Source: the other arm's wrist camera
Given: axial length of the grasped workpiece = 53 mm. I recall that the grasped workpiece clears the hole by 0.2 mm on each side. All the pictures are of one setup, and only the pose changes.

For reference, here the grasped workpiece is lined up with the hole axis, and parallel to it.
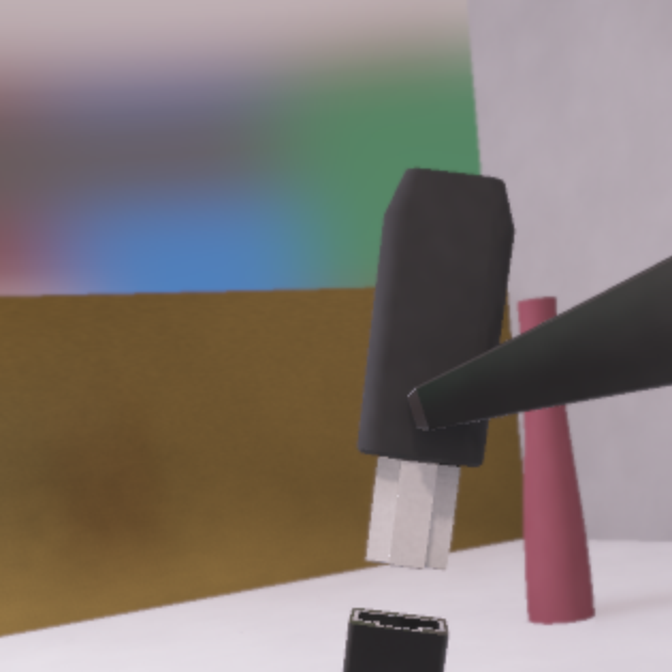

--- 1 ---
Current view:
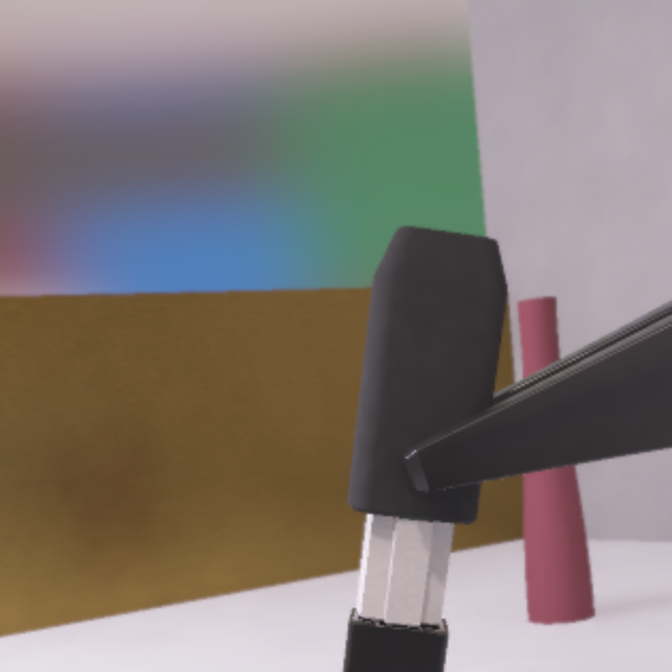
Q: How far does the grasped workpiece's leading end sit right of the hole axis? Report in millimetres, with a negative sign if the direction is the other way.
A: -0.2
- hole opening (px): [398, 620]

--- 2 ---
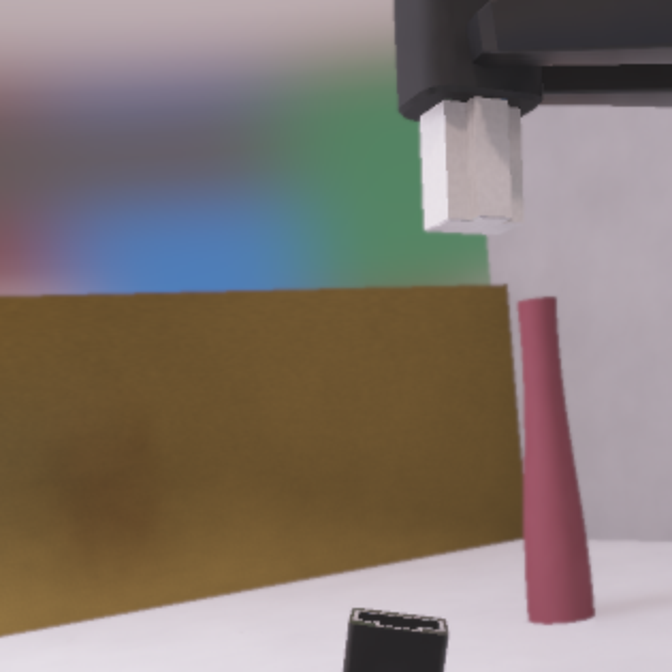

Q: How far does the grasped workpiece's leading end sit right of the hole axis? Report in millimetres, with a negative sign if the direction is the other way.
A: 3.5
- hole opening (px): [398, 620]

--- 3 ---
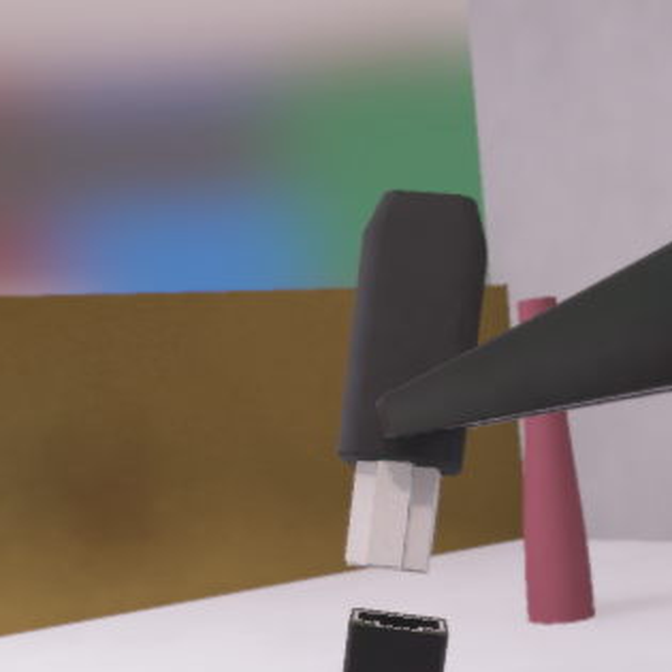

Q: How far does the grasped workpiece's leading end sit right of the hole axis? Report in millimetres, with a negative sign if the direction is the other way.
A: -2.6
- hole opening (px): [398, 620]

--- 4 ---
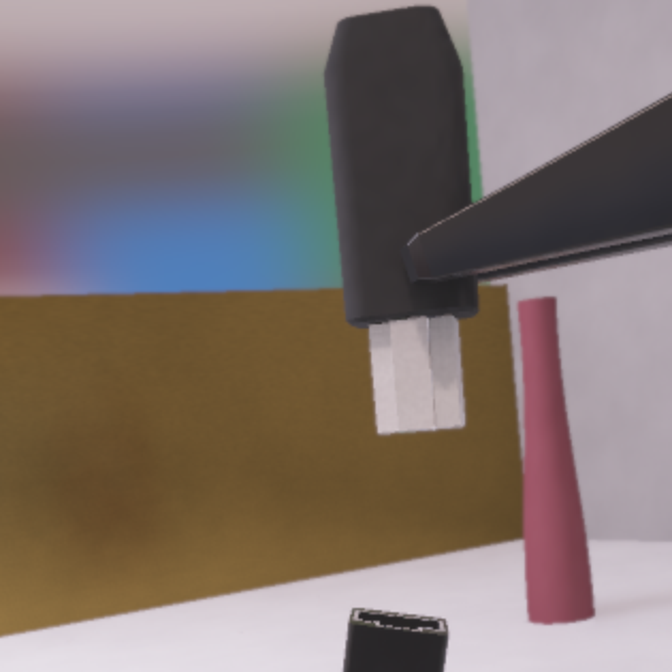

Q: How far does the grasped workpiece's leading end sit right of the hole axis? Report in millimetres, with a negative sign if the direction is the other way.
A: -0.1
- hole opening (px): [398, 620]

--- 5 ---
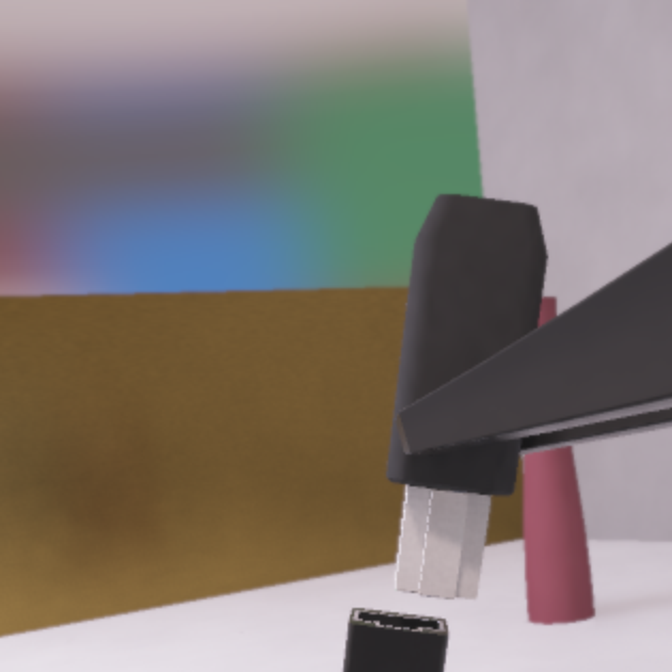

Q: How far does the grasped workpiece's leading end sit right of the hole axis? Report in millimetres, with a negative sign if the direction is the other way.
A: 4.6
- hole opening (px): [398, 620]

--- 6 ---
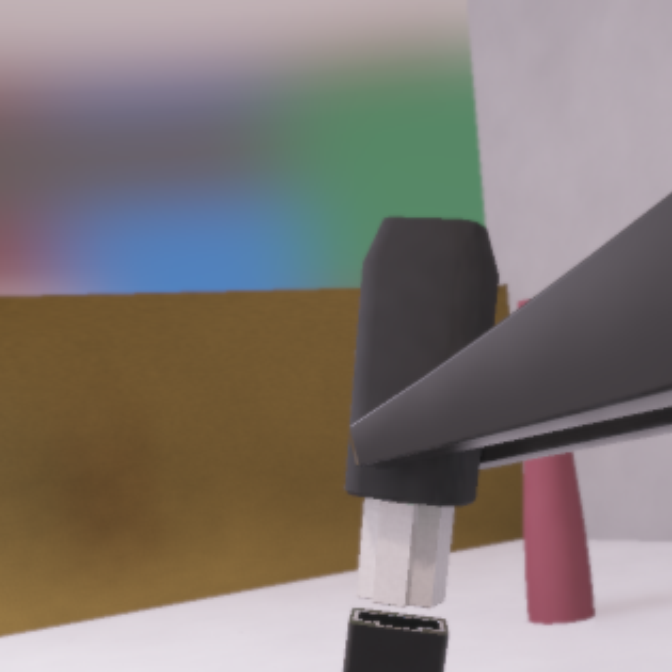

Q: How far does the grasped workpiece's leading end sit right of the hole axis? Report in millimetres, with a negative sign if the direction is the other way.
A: -0.1
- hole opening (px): [398, 620]

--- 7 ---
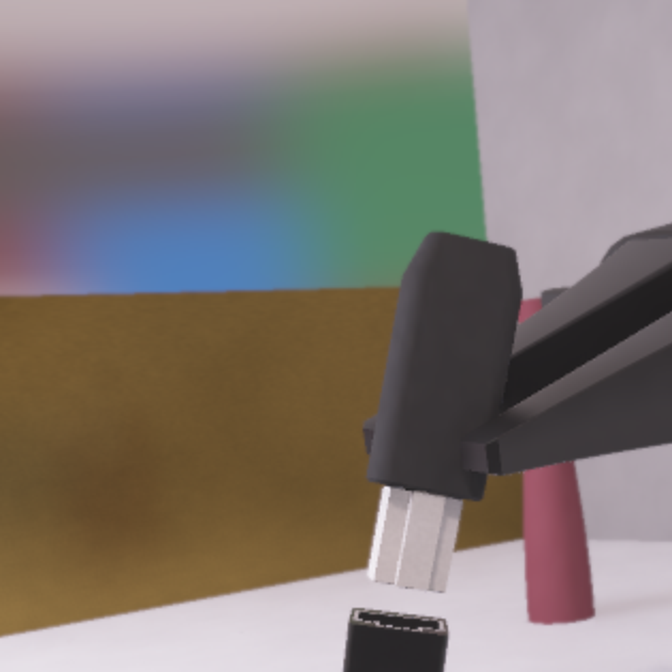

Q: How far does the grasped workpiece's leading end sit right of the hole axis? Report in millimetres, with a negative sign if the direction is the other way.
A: 0.4
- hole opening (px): [398, 620]
